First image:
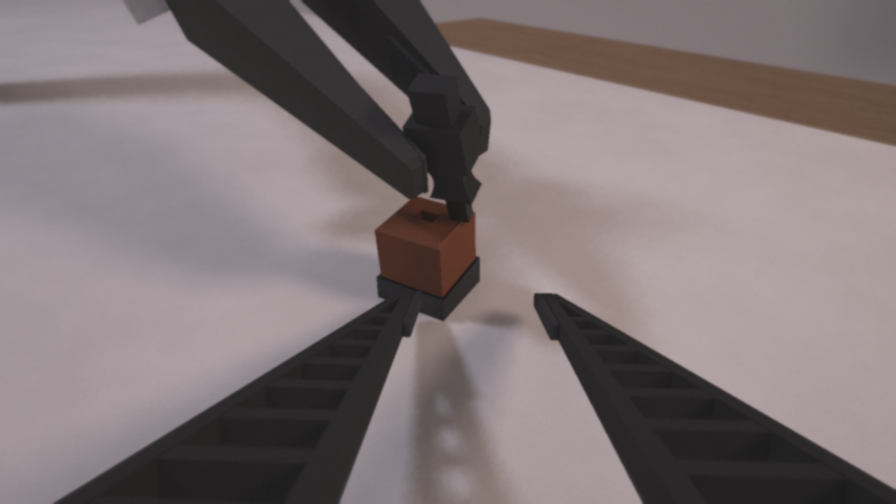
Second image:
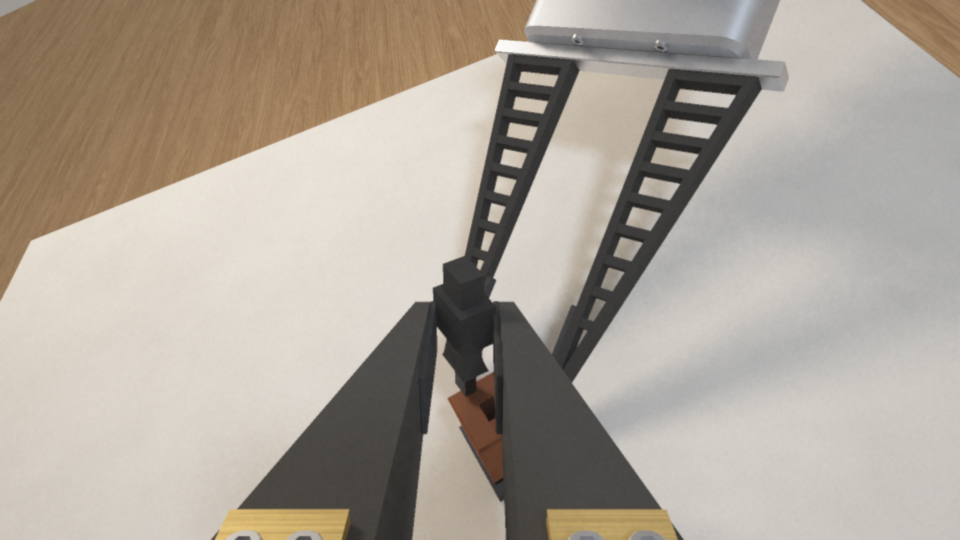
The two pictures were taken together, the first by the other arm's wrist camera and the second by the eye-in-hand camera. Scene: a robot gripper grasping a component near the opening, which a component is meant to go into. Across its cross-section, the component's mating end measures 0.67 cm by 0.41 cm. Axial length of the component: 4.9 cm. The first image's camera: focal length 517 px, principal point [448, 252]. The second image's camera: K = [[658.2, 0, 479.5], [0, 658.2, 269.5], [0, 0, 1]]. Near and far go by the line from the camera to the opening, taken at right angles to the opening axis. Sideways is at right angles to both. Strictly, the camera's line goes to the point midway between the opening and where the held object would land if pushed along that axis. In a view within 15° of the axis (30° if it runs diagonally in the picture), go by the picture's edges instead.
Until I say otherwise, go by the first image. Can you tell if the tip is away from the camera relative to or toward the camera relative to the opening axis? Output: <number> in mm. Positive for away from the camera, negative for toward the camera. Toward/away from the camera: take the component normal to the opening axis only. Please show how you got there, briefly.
The first image: tip at [461, 217], opening at [426, 215]
The second image: tip at [465, 388], opening at [490, 408]
Let g be the gap along the axis, d the offset away from the first image's camera, and s the offset to the right in the first image
s ≈ 11.4 mm
In the first image it looks -1.2 mm out along the axis: 0.84 g + 0.54 d - 0.02 s = -1.2
In the second image it looks 9.4 mm out along the axis: 0.57 g - 0.5 d + 0.65 s = 9.4
Solving: g = 0.8 mm, d = -3.1 mm
Answer: -3.1
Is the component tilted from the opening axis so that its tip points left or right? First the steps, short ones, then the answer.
Tip at [461, 217]
30 mm back along its center line: [445, 144]
If it were straight, that would be at [459, 128]
The difference has a component of 15.8 px left
At about 3.55 px/mm, that's 15.8 / 3.55 = 4.5 mm
Its tail end leans asin(4.5 / 30) = 9° that way, so its tip points right
Answer: right
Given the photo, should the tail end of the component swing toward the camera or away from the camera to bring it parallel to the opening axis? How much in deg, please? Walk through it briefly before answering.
If it were straight, the component would be seen about 57° from end-on
It's seen about 44° from end-on
Its tail end leans 57 - 44 = 13° toward the camera, so its tip points away from the camera
Answer: away, 13°
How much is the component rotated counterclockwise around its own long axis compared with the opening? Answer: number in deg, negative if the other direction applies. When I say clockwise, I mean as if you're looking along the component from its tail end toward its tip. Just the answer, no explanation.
6
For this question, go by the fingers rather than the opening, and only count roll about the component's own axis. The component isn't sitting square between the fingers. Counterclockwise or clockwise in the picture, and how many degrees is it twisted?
Counterclockwise, 31°
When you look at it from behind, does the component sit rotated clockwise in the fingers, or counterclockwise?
counterclockwise
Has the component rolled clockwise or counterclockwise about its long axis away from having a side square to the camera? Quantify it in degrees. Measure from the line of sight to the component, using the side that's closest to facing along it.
clockwise, 31°
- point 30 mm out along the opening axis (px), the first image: [420, 129]
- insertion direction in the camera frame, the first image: [0.04, 0.80, 0.60]
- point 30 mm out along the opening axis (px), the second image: [464, 352]
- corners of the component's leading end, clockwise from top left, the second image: [455, 383], [465, 378], [476, 392], [465, 397]
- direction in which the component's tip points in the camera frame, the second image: [0.00, 0.78, 0.63]
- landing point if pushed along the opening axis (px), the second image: [466, 389]
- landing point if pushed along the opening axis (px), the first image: [461, 219]
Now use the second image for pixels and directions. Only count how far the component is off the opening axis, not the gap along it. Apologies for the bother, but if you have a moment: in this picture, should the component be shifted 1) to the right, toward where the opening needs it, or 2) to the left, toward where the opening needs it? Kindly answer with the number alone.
1
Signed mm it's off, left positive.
4.3 mm
